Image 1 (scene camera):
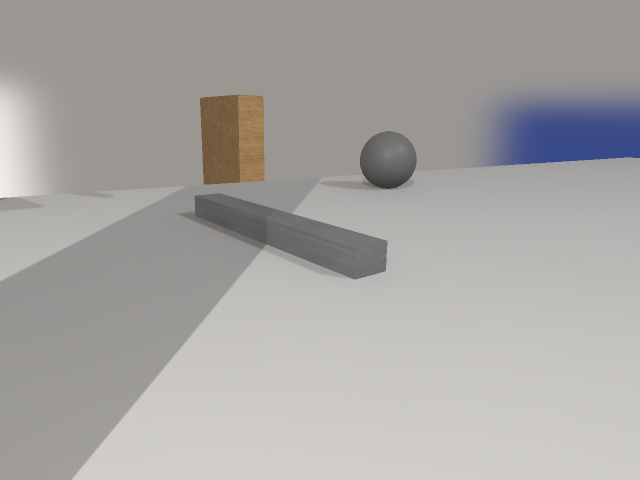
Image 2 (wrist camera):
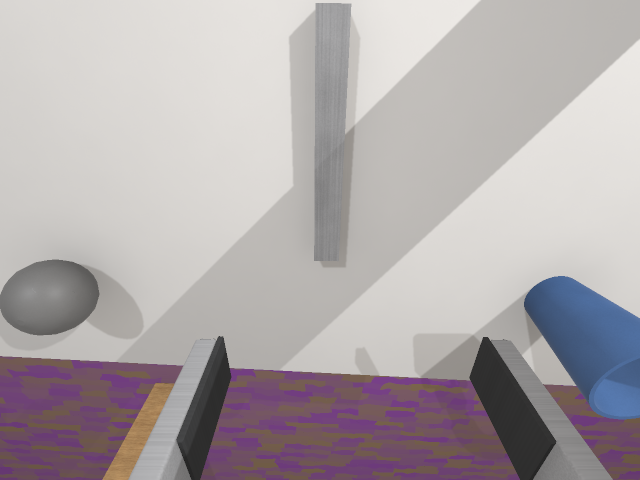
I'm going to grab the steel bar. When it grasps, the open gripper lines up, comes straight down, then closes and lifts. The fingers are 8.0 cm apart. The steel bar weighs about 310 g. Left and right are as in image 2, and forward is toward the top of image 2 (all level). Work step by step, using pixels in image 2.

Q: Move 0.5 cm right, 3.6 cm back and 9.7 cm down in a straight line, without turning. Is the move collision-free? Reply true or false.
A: Path of the gripper's tip: [351, 357] to [343, 277]
Height above the table: 13.9 cm to 4.2 cm
Nothing is in the way.
Answer: true
